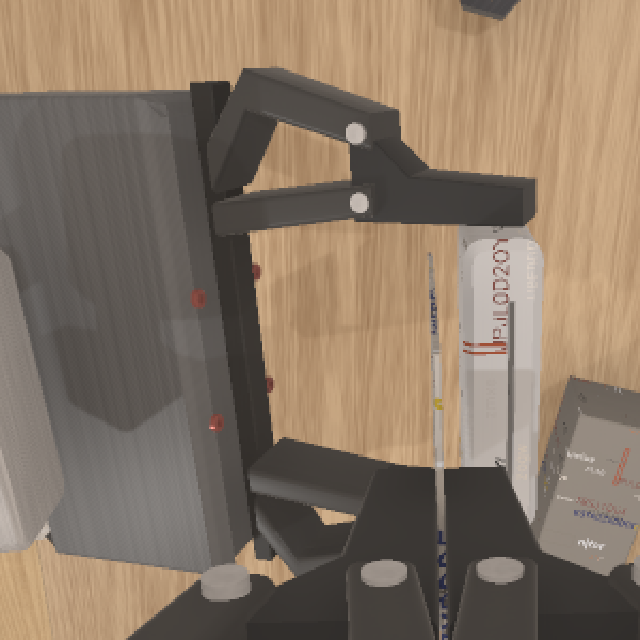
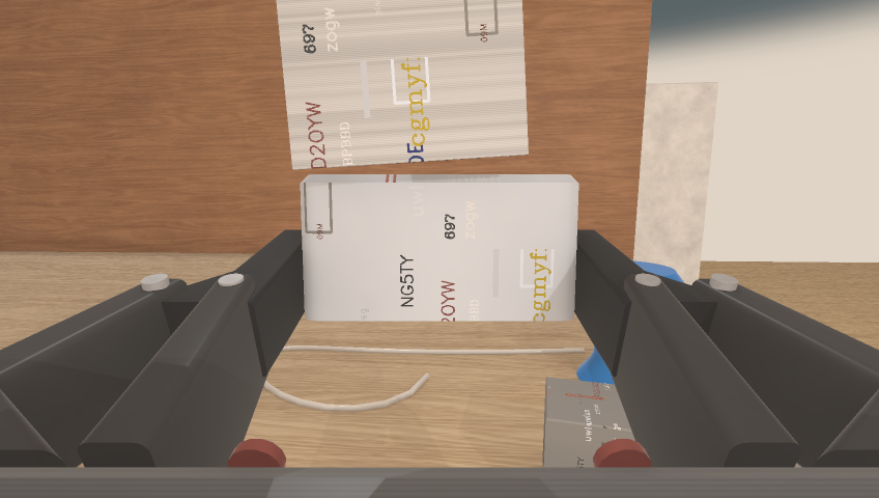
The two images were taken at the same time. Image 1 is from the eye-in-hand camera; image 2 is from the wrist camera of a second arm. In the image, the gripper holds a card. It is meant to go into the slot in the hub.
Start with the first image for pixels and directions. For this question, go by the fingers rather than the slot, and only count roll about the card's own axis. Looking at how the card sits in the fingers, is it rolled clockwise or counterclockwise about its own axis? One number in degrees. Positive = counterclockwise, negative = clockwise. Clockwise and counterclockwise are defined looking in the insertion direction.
0
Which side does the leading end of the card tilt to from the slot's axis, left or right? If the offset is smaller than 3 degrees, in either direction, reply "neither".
neither
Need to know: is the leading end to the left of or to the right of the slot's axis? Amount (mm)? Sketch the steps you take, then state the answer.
Leading end at (433, 376), slot at (510, 418)
Gap along the axis ≈ 2.0 mm
Pushed straight in, it lands at (433, 373)
Its miss has a component of 69.8 px left
Scale that way ≈ 4.37 px/mm
Offset = 69.8 / 4.37 = 16.0 mm
Answer: 16.0 mm left
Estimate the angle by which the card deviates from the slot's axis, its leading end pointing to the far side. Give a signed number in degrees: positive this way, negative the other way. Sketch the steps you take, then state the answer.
Leading end at (433, 376)
50 mm back along its center line: (437, 457)
If it were straight, that would be at (435, 475)
The difference has a component of 16.5 px to the near side
At about 5.34 px/mm, that's 16.5 / 5.34 = 3.1 mm
Its back end leans asin(3.1 / 50) = 4° that way, so its leading end points to the far side
Answer: +4
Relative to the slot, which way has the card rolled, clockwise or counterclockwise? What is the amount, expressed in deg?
0 degrees
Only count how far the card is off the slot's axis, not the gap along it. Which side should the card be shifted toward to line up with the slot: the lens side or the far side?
the far side
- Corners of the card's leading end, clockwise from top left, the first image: (428, 259), (432, 259), (438, 481), (434, 481)
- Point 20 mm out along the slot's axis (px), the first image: (518, 454)
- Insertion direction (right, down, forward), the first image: [-0.03, -0.43, 0.90]
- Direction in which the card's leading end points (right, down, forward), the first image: [-0.04, -0.38, 0.93]
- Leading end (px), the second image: (410, 162)
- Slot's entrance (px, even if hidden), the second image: (456, 176)
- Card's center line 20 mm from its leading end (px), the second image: (404, 71)
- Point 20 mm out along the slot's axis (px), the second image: (456, 101)
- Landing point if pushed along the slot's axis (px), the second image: (410, 171)
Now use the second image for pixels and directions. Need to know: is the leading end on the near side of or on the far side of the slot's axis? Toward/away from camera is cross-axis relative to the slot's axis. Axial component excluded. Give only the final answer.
Near side
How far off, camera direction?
17.4 mm too close to the camera.
